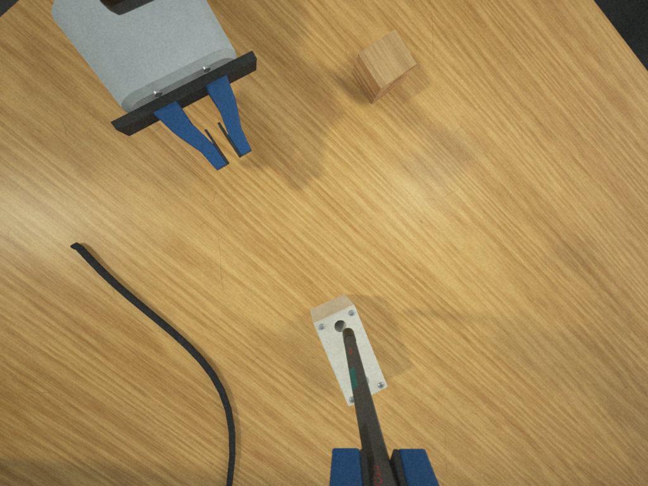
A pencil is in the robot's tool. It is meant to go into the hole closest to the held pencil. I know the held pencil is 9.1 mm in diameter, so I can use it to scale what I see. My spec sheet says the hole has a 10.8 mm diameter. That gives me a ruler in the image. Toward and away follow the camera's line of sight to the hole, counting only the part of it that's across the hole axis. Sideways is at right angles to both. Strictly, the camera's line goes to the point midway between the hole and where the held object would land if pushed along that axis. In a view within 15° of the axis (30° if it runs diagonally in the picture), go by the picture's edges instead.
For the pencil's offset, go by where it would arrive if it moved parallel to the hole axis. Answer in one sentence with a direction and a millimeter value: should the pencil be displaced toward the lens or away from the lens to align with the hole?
It should be displaced 4.9 mm away from the lens.

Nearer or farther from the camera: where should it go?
farther

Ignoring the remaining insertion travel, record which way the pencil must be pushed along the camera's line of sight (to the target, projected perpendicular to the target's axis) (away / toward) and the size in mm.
Away, 4.9 mm

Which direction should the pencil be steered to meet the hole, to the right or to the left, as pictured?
It should be steered to the left.

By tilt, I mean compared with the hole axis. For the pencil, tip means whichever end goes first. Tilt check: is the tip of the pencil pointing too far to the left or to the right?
right

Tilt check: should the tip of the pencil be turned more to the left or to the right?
left

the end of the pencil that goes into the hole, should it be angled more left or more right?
left
